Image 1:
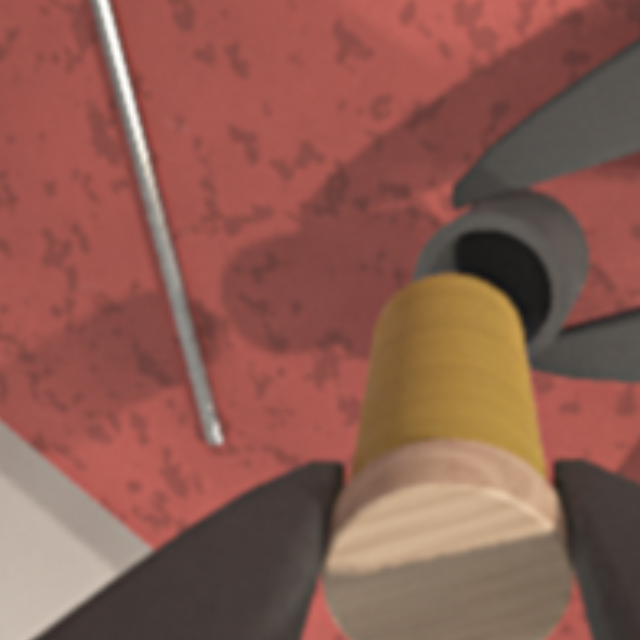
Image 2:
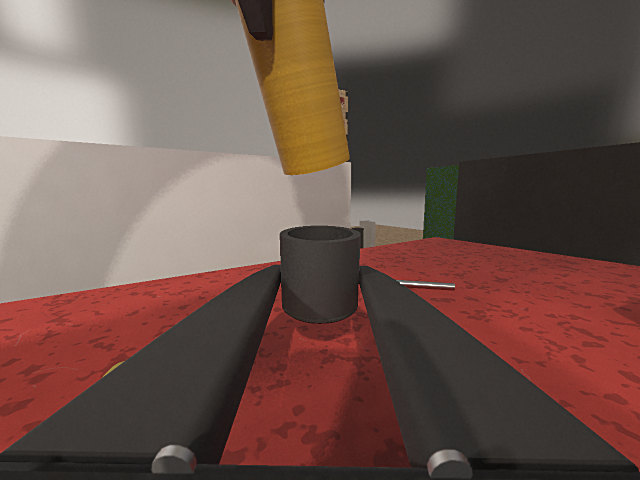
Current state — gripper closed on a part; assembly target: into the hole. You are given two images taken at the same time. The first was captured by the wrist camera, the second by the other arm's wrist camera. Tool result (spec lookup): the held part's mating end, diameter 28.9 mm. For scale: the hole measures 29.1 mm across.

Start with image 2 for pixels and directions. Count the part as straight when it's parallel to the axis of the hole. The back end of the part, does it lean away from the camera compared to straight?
No
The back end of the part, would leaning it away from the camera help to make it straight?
Yes
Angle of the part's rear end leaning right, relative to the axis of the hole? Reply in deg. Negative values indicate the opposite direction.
-13
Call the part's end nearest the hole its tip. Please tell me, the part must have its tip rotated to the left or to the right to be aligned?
To the left.
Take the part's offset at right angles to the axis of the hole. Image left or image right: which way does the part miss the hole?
Image left
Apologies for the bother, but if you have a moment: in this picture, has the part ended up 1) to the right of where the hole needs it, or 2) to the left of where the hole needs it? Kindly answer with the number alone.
2
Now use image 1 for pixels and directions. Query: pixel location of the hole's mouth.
(488, 292)
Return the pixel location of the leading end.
(448, 343)
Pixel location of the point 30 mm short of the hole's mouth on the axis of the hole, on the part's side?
(451, 334)
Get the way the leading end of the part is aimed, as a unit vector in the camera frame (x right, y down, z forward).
[-0.01, -0.48, 0.88]
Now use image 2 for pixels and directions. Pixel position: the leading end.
(316, 164)
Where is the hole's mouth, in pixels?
(320, 232)
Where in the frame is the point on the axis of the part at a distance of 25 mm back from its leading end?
(301, 100)
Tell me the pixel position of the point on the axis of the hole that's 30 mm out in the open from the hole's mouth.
(320, 163)
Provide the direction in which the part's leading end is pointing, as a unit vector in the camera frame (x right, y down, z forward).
[0.22, 0.88, 0.43]
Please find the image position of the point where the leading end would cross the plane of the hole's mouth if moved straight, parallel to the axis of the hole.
(316, 232)
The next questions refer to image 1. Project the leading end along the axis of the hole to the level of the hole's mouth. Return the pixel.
(485, 302)
